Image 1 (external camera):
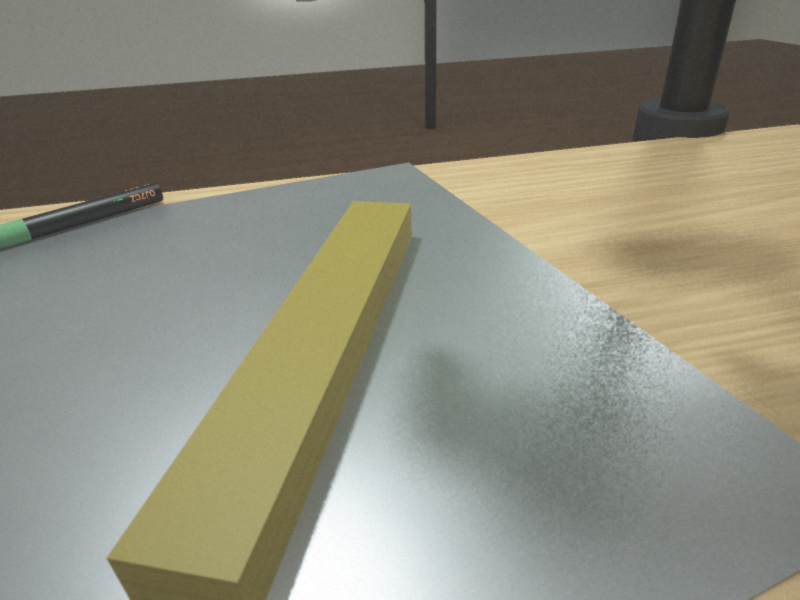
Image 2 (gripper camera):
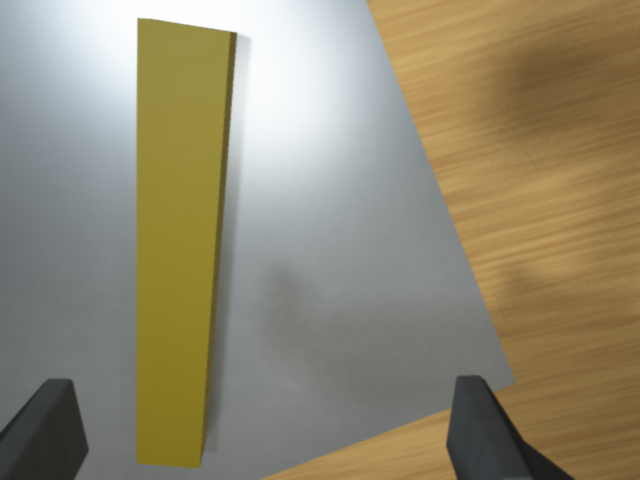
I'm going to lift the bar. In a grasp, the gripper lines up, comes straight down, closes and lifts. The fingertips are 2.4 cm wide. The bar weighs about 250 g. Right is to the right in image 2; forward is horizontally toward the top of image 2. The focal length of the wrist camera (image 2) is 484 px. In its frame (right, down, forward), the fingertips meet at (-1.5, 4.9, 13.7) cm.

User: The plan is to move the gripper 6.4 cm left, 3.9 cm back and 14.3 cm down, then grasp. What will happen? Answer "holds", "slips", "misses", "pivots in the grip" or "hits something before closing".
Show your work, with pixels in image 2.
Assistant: Open fingertips: (87, 290) and (267, 289)
Their height above the table: 1.3 cm
Way in: clear.
The fingers overlap it by 1.3 cm from their tips.
Width at the pads: 4.4 cm
Once gripped, the pads press on it about 5° from head-on.
Weight: about 250 g
Center of mass: (179, 278), 0.8 cm horizontally from the middle of where it's gripped
The pads can hold that.
Answer: holds

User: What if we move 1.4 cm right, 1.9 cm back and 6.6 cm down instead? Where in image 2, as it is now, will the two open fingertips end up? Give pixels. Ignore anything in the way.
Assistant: (190, 335) and (435, 334)
